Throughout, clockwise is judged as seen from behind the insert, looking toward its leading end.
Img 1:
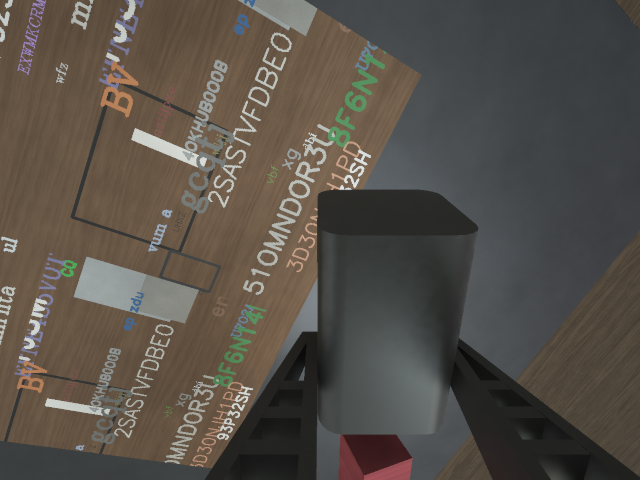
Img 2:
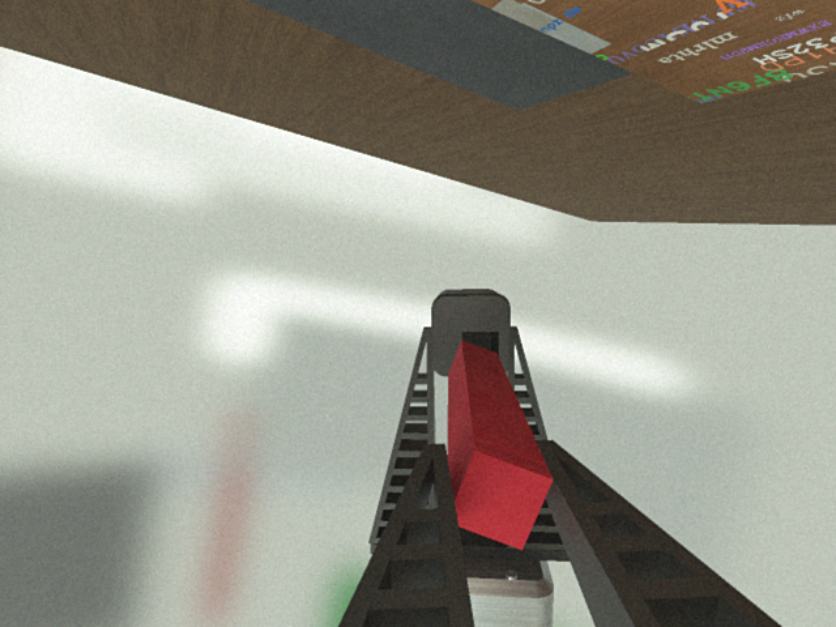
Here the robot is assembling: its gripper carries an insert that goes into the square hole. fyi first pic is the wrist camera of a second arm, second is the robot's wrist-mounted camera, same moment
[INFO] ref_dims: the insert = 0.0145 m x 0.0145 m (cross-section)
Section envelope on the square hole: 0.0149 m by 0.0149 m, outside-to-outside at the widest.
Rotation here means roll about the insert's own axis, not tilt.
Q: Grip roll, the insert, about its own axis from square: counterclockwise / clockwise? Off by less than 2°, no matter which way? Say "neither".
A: Clockwise
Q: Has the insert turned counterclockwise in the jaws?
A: No
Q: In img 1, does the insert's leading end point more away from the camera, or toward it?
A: Toward
